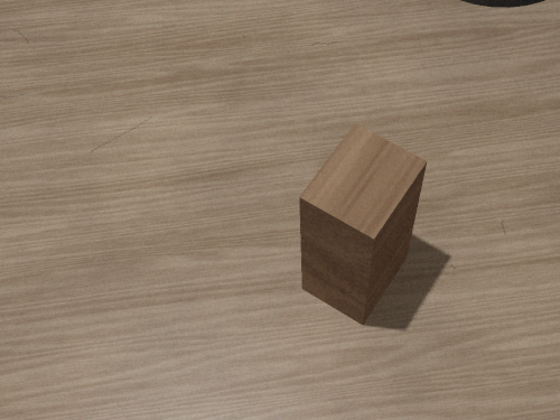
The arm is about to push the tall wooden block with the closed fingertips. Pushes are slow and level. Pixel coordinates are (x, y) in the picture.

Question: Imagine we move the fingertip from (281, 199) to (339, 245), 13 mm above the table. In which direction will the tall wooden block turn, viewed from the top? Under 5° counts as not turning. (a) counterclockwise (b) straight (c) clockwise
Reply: b
